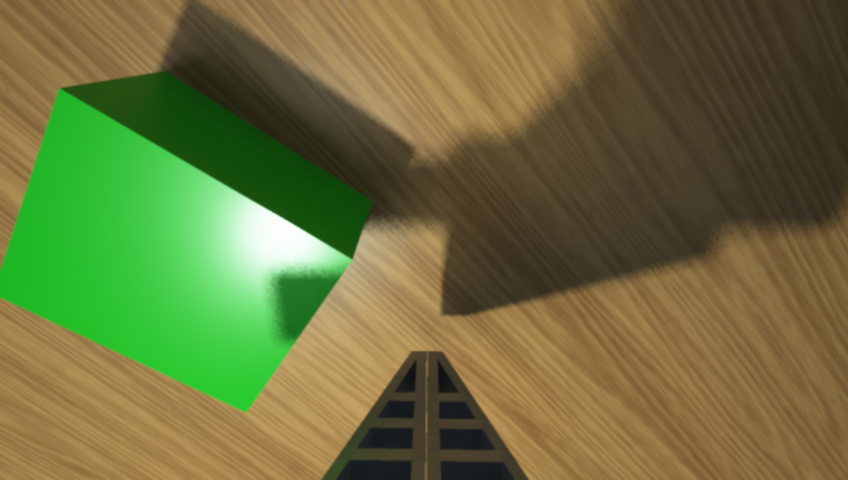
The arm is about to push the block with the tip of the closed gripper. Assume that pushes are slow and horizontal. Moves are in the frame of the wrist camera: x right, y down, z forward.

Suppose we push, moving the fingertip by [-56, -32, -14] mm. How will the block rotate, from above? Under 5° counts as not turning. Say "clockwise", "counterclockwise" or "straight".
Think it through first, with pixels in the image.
The push goes from [427, 368] to [227, 267].
In the image, it goes mostly left.
The center of mass is at [205, 241]. Projected to the push's height, it's at [197, 249].
The push's line passes through the center of mass.
Pushing left, through the center of mass, slides it with almost no turn.
Answer: straight
